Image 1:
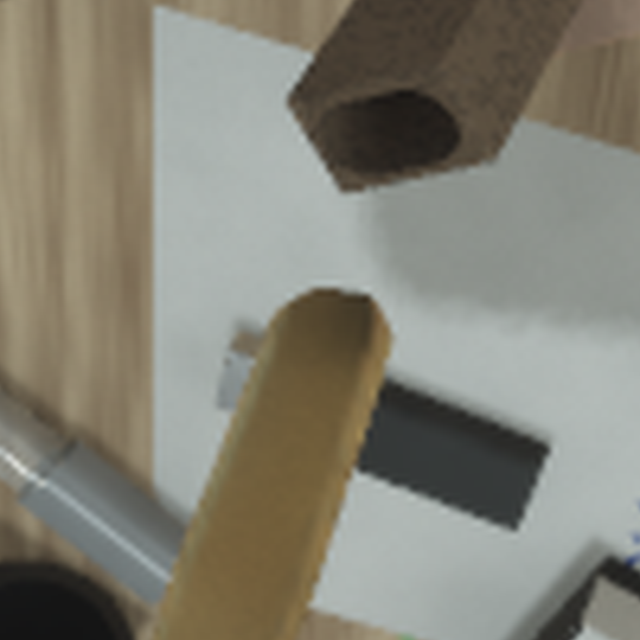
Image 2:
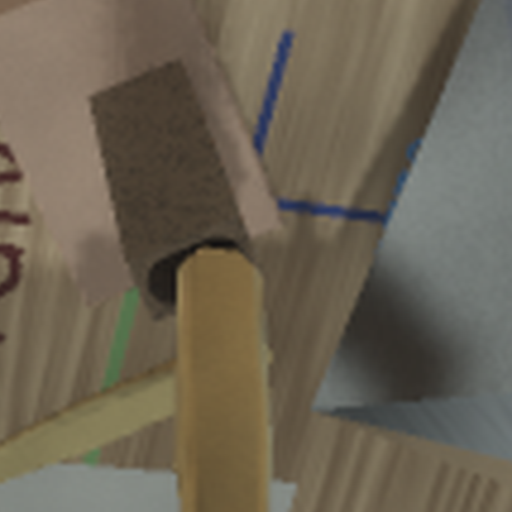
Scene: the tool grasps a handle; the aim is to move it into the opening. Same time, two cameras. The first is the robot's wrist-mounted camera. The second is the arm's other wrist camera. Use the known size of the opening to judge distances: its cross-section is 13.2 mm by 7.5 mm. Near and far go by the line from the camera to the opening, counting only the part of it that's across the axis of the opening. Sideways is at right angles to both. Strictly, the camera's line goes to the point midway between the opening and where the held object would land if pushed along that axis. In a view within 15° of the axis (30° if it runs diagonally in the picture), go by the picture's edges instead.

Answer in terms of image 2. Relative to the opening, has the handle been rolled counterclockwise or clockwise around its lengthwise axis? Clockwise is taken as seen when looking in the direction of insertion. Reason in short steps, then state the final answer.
Across its leading end, its midline runs from x=195, y=255 to x=244, y=262
Matched to the opening, that would run from x=196, y=266 to x=243, y=251
So it's rolled about 31° clockwise
Answer: clockwise

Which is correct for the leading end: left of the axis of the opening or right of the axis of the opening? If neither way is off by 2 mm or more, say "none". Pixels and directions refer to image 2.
right

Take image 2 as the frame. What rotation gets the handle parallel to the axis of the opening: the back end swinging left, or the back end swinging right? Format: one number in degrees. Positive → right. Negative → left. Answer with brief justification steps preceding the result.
Leading end at x=219, y=258
30 mm back along its center line: x=222, y=416
If it were straight, that would be at x=268, y=404
The difference has a component of 47.0 px left
At about 9.74 px/mm, that's 47.0 / 9.74 = 4.8 mm
Its back end leans asin(4.8 / 30) = 9° that way, so its leading end points right
Answer: 9

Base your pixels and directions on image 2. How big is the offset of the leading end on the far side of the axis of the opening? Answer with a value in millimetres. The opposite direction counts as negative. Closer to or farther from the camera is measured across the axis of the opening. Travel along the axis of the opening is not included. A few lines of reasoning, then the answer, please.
Image 2: leading end at x=219, y=258, opening at x=196, y=271
Image 1: leading end at x=342, y=302, opening at x=388, y=133
Let g be the gap along the axis, d the offset away from image 2's camera, and s the offset to the right in image 2
s ≈ 3.3 mm
In image 2 it looks -0.5 mm out along the axis: 0.52 g + 0.85 d - 0.01 s = -0.5
In image 1 it looks 14.1 mm out along the axis: 0.66 g - 0.5 d + 0.56 s = 14.1
Solving: g = 12.4 mm, d = -8.1 mm
Answer: -8.1

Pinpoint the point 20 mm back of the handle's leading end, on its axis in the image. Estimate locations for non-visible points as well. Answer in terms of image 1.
x=288, y=456

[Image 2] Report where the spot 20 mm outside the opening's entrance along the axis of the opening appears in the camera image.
x=221, y=357

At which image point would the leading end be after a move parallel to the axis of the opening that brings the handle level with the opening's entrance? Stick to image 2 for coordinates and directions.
x=203, y=210

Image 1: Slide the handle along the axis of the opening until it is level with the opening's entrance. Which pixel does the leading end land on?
x=393, y=215
